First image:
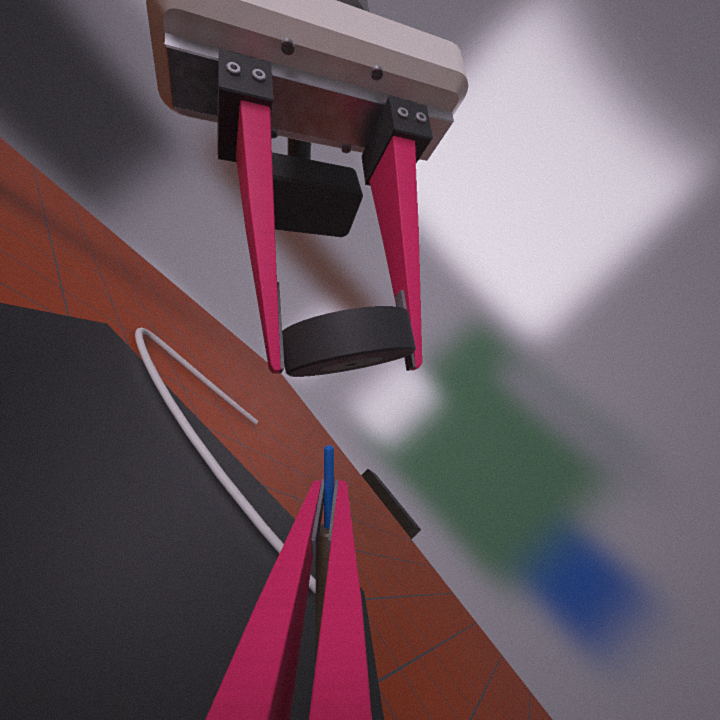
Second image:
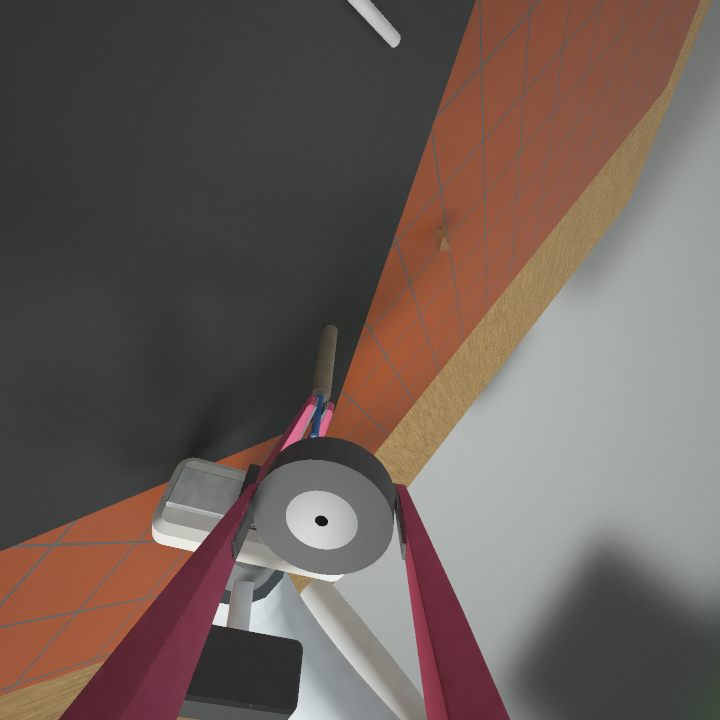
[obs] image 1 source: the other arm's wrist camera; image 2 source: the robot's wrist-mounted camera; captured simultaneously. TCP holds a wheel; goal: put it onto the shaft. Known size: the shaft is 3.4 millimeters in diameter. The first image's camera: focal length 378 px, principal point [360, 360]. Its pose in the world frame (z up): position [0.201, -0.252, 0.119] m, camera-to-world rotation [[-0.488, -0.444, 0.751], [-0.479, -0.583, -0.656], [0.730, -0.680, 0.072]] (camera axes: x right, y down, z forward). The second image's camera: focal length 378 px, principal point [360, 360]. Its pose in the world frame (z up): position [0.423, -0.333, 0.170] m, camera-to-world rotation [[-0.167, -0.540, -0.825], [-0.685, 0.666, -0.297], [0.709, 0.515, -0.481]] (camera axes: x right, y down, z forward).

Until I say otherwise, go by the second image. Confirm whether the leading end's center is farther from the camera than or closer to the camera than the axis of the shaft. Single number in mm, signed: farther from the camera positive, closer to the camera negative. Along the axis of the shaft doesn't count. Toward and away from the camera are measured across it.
-1.1
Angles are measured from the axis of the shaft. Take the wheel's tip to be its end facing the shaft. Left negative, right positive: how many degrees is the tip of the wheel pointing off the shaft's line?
8°
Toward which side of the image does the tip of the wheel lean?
Right
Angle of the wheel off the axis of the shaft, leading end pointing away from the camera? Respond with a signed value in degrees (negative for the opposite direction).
10
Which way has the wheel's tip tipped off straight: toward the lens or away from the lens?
Away from the lens, by 10°.
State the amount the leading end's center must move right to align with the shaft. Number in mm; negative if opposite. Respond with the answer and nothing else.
-7.9
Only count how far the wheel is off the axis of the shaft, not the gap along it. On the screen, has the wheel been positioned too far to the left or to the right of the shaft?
It has been positioned too far to the right.
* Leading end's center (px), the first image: [351, 364]
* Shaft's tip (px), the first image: [328, 445]
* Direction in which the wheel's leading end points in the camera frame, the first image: [0.19, 0.98, -0.11]
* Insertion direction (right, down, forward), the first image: [0.00, 1.00, 0.02]
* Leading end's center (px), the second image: [330, 491]
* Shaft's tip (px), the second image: [314, 437]
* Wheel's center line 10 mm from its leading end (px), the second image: [323, 513]
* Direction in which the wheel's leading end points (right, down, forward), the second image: [0.12, -0.34, 0.93]
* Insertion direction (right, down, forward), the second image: [0.00, -0.52, 0.86]
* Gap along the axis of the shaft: 26.5 mm
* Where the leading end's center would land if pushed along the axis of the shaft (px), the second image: [334, 437]
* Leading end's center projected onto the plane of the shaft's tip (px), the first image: [351, 443]
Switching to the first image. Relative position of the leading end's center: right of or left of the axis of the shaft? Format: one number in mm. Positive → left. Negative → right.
-7.6
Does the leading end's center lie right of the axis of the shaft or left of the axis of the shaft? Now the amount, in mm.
7.6 mm right
